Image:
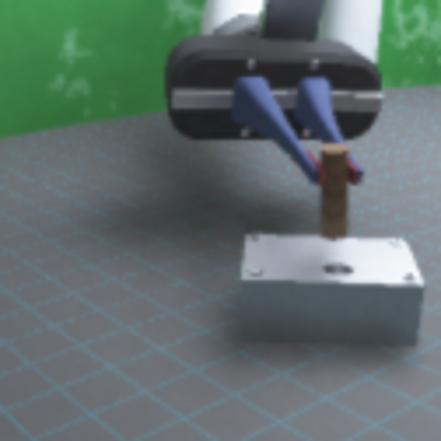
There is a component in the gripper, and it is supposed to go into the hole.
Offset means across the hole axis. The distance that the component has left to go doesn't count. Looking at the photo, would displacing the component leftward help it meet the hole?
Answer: No

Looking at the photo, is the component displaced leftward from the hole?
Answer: Yes

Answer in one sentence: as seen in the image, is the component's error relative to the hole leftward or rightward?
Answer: Its error is leftward.

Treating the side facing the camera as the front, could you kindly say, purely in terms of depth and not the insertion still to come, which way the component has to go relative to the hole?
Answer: Toward the front

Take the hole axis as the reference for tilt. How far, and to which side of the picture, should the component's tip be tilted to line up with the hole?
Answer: 5° to the left

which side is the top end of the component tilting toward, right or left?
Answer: left

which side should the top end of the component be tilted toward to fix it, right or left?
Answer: right
